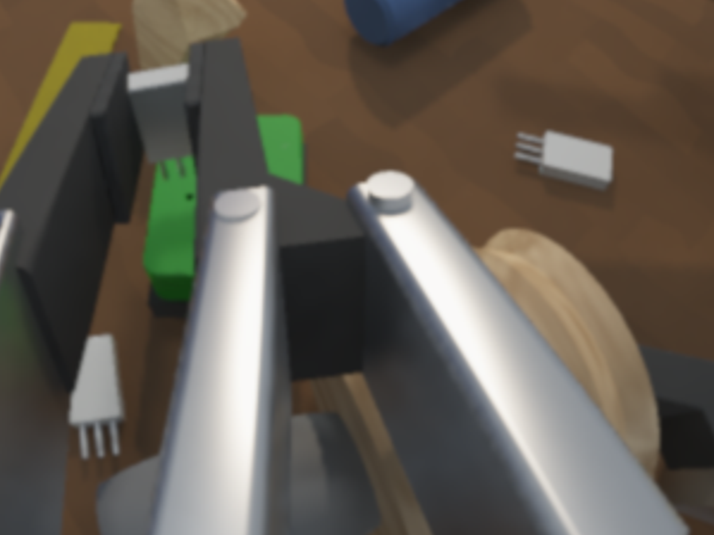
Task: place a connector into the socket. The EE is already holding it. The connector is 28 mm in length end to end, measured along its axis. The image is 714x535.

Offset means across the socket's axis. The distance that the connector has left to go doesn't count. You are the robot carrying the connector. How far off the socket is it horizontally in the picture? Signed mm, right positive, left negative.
-3.4 mm
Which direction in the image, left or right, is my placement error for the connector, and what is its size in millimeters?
Left, 3.4 mm
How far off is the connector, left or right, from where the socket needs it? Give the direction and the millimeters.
3.4 mm left
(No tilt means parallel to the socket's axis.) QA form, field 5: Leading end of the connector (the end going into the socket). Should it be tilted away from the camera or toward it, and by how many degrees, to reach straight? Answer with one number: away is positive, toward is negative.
4°
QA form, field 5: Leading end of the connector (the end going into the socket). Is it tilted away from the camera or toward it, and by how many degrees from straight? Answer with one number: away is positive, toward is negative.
-4°
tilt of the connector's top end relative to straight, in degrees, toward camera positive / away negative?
-4°
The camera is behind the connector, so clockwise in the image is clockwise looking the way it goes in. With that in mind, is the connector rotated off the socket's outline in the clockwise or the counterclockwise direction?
It's rotated off in the counterclockwise direction.
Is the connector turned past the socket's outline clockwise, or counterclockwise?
counterclockwise
